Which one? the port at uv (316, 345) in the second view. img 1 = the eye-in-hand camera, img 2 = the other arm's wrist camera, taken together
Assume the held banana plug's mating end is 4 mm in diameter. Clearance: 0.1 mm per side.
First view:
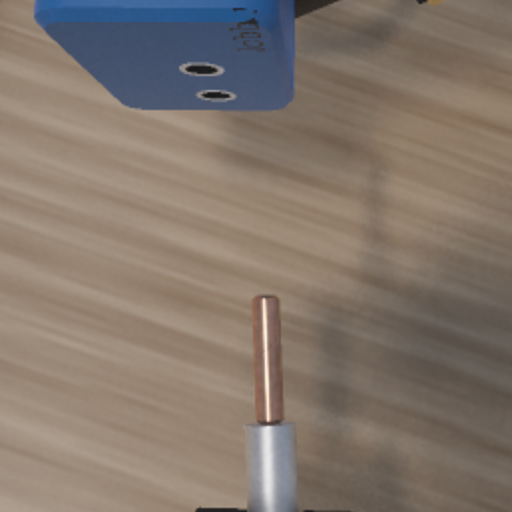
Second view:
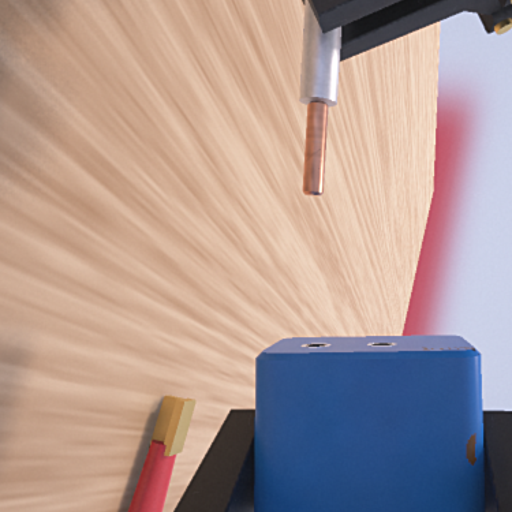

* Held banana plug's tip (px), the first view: (265, 295)
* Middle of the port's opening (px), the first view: (216, 95)
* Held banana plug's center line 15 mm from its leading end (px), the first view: (269, 402)
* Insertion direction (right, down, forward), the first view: [0.02, -1.00, 0.08]
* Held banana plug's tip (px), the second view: (312, 195)
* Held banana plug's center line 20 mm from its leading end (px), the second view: (318, 91)
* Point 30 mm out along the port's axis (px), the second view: (316, 197)
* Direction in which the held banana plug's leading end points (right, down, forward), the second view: [-0.05, 1.00, -0.03]
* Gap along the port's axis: 29.2 mm
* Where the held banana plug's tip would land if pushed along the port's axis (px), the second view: (312, 350)
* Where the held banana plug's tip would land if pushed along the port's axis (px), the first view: (269, 95)
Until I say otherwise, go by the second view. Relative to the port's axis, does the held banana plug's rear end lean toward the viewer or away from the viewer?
Toward
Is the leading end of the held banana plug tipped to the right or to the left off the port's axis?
Left
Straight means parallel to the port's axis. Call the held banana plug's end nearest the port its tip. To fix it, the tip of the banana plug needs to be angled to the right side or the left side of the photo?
It needs to be angled to the right side.
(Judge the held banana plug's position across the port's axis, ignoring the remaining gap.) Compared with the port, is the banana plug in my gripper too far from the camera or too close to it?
It's too close to the camera.
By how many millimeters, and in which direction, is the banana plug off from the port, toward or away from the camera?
7.9 mm toward the camera
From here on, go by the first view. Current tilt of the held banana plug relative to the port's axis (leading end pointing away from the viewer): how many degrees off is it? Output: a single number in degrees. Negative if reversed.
4
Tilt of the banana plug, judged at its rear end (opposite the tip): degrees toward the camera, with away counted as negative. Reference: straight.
4°
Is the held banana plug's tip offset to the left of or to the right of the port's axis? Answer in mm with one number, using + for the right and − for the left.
7.8
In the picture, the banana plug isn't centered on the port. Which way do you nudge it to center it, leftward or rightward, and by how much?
Leftward, 7.8 mm
